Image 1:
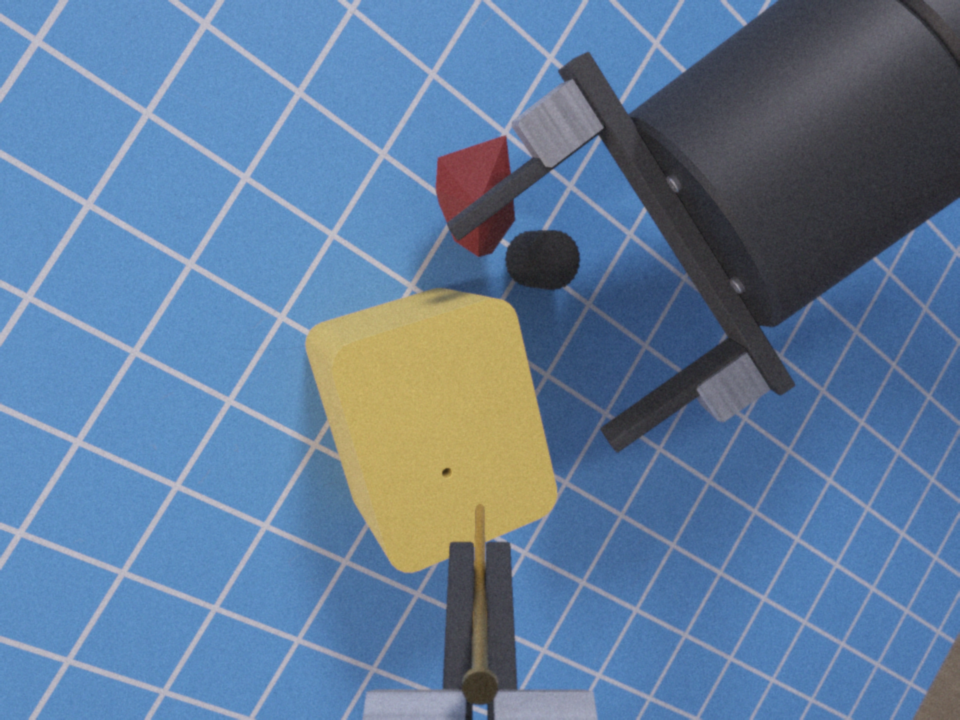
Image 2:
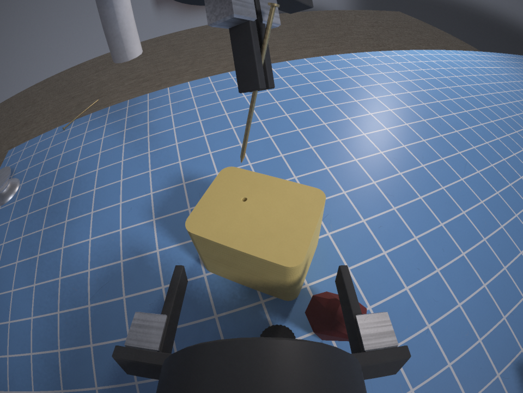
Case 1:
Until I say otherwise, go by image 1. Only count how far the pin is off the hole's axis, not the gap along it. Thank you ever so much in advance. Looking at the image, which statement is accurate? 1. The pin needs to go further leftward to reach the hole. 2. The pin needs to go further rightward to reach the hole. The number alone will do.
2

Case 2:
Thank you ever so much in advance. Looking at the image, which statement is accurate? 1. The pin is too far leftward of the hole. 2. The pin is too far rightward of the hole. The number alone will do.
1

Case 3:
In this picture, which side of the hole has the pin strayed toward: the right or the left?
It has strayed toward the left.

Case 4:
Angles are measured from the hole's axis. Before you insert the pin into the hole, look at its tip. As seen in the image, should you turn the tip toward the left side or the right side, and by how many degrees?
The left side, 22 degrees

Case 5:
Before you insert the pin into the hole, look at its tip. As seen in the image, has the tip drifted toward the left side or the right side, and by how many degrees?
The right side, 22 degrees

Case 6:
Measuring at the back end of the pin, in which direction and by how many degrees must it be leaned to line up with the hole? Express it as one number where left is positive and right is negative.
-22°

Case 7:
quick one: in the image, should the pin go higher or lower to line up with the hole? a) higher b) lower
b

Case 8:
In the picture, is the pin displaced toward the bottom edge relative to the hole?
No
